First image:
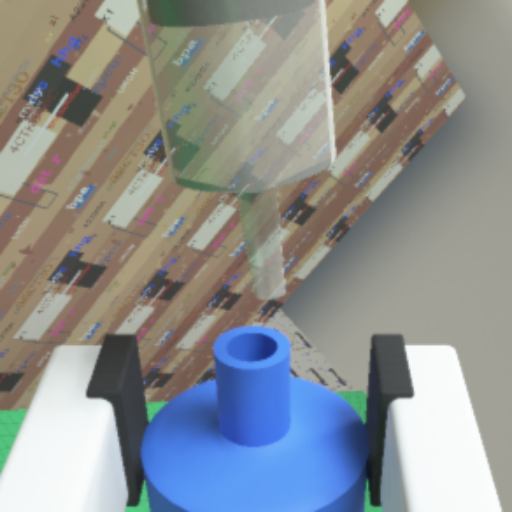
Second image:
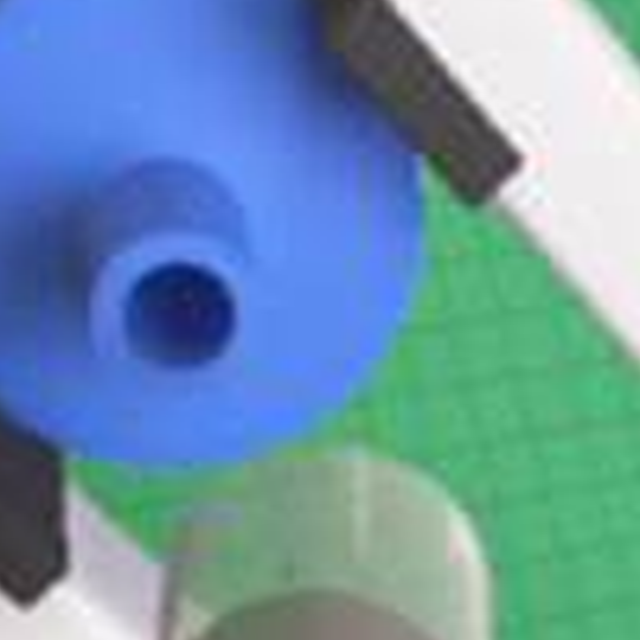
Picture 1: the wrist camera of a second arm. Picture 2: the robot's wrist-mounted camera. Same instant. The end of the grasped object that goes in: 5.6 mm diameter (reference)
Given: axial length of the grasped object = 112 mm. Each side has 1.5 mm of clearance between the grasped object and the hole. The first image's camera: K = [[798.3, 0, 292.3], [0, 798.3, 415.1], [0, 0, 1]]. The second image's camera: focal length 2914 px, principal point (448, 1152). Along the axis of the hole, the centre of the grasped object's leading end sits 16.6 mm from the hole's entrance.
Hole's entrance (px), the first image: (251, 346)
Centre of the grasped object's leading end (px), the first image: (269, 292)
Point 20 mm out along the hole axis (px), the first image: (247, 236)
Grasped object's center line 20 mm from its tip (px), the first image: (251, 152)
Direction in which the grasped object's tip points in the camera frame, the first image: [0.10, 0.82, 0.56]
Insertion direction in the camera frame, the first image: [0.00, 0.78, 0.63]
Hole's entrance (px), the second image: (179, 317)
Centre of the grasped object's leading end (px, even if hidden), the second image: (333, 478)
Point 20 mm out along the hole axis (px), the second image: (196, 426)
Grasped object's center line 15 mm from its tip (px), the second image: (327, 574)
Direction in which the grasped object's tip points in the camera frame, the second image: [0.00, -0.61, 0.79]
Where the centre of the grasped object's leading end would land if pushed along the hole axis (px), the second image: (311, 386)
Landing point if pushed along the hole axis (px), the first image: (271, 385)
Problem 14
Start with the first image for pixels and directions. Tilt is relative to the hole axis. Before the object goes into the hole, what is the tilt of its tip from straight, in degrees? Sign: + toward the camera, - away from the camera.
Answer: +5°
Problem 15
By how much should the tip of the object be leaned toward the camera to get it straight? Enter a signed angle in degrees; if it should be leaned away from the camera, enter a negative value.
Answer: -5°
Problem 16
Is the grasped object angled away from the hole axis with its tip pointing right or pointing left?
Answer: Right
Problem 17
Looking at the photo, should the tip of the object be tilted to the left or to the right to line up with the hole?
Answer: To the left.
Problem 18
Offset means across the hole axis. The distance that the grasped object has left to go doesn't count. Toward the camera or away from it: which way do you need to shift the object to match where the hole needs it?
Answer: Away
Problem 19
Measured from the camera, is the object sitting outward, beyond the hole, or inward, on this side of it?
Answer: Inward
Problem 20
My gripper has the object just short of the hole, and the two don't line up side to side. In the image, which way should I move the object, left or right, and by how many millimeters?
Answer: Left, 3.0 mm
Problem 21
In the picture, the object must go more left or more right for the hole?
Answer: More left
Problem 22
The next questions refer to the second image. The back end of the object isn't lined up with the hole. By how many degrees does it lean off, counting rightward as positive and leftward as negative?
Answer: -7°
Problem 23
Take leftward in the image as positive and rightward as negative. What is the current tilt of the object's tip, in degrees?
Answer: -7°
